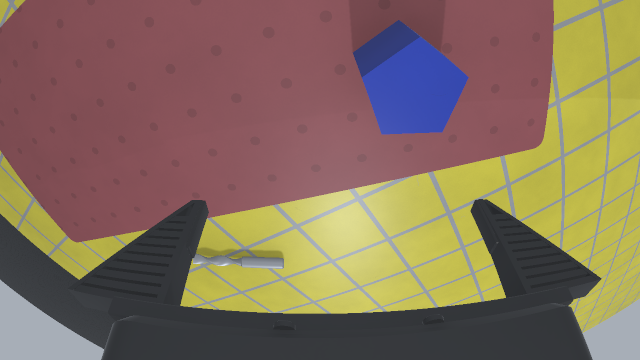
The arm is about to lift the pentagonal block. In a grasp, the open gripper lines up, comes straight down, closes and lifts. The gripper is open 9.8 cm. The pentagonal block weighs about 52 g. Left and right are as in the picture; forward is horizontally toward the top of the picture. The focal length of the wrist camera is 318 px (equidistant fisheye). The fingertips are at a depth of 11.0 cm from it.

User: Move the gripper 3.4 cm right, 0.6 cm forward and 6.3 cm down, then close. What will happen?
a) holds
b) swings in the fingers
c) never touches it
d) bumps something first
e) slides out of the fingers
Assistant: a

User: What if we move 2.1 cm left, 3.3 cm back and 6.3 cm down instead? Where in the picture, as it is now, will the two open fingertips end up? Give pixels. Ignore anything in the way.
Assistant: (213, 171) and (382, 171)

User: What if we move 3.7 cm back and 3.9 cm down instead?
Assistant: (242, 205) and (426, 204)

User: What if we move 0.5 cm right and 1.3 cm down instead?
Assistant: (226, 183) and (471, 183)

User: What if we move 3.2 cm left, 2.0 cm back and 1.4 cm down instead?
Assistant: (161, 216) and (380, 218)

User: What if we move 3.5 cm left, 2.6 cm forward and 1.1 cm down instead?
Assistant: (116, 132) and (387, 126)

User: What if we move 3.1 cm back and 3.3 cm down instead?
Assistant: (238, 205) and (431, 204)

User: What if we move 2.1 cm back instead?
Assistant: (220, 244) and (456, 241)
